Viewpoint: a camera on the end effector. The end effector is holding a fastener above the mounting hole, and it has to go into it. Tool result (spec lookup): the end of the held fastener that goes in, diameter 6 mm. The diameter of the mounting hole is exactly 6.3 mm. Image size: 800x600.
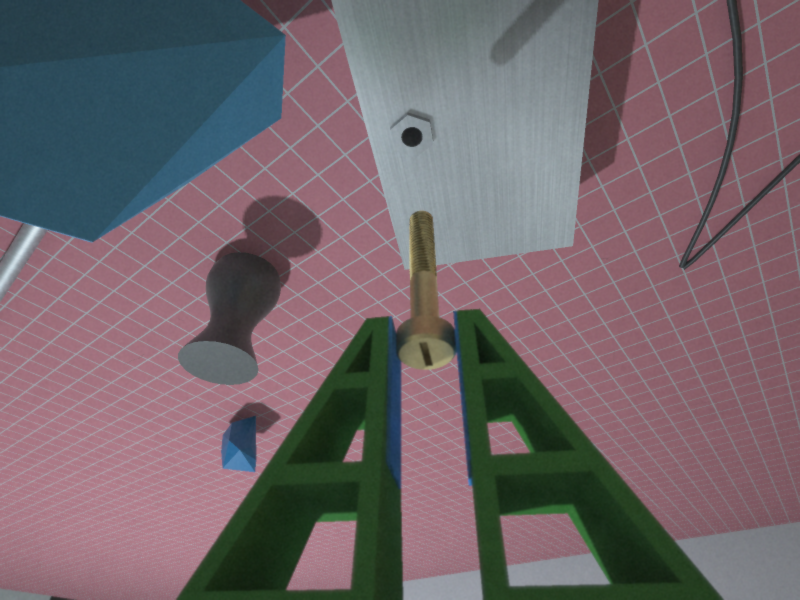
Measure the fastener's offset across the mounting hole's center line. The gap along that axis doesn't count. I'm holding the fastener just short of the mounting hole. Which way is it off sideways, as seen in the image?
Right.
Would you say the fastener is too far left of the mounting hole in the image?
No
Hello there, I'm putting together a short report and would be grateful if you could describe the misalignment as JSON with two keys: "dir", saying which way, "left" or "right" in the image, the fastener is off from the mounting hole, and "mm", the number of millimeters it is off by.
{"dir": "right", "mm": 1.8}
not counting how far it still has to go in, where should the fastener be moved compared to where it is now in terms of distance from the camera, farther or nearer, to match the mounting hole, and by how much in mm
nearer, 3.5 mm
